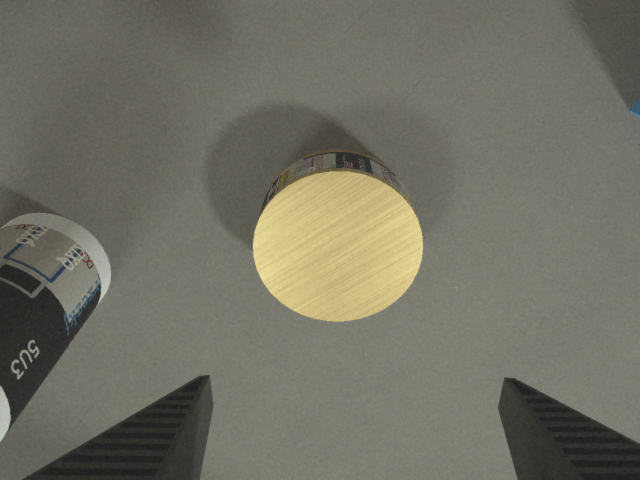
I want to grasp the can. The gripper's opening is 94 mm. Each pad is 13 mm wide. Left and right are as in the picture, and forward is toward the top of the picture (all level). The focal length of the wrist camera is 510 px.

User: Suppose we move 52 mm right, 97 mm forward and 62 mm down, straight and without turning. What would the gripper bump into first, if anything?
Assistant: Nothing

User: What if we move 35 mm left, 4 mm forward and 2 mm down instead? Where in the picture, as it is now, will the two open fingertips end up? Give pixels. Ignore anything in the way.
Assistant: (103, 377) and (391, 379)
